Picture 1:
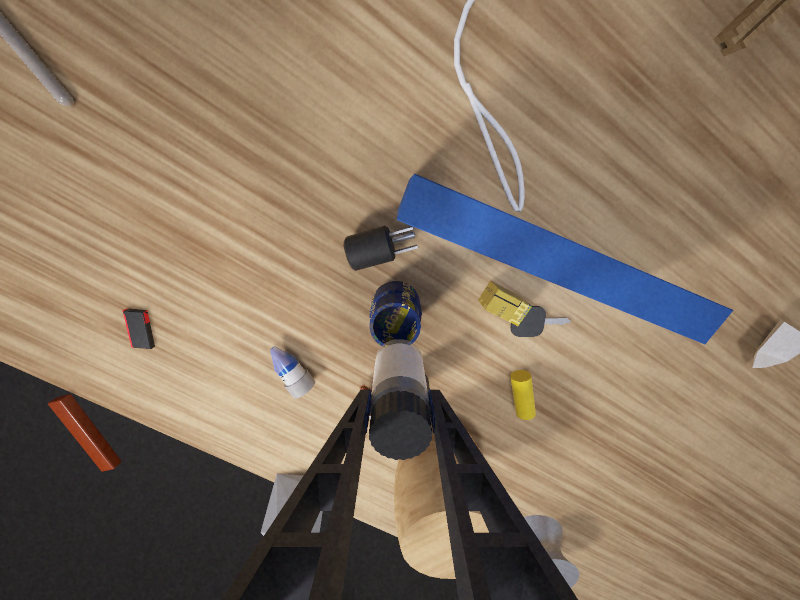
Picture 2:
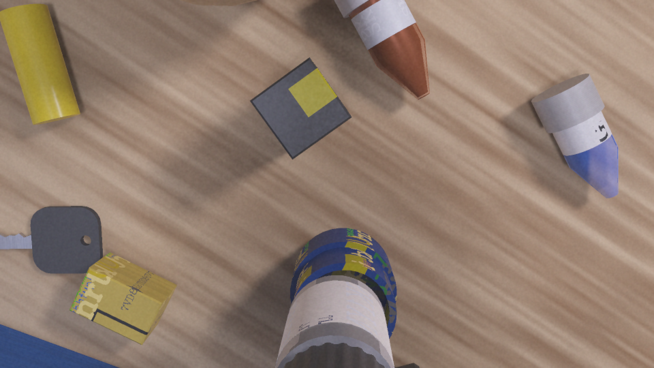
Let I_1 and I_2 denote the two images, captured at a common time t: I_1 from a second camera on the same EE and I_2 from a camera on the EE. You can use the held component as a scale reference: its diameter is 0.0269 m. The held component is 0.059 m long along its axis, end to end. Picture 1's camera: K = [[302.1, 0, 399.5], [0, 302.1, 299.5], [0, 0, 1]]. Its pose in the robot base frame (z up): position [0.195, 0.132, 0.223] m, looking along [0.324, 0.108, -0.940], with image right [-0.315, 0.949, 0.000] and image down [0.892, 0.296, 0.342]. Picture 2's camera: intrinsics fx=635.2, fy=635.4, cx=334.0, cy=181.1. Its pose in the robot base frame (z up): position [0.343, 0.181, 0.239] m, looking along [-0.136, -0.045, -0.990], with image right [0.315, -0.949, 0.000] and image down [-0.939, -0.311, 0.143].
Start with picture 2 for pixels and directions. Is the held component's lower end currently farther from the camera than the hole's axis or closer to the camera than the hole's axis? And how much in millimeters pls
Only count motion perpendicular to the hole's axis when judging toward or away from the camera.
closer, 7.9 mm
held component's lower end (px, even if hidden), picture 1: (399, 358)
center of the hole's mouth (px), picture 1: (395, 326)
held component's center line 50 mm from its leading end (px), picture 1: (400, 419)
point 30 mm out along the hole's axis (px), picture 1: (394, 349)
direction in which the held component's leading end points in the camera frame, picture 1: [-0.01, -0.34, 0.94]
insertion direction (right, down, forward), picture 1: [0.00, -0.34, 0.94]
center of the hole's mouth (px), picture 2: (344, 313)
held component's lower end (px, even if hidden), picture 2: (336, 319)
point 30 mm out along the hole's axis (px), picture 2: (346, 351)
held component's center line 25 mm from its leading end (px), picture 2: (335, 356)
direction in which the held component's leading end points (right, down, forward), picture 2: [0.01, -0.14, 0.99]
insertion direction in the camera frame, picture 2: [0.00, -0.14, 0.99]
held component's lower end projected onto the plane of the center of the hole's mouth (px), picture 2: (336, 290)
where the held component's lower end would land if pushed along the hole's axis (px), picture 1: (399, 337)
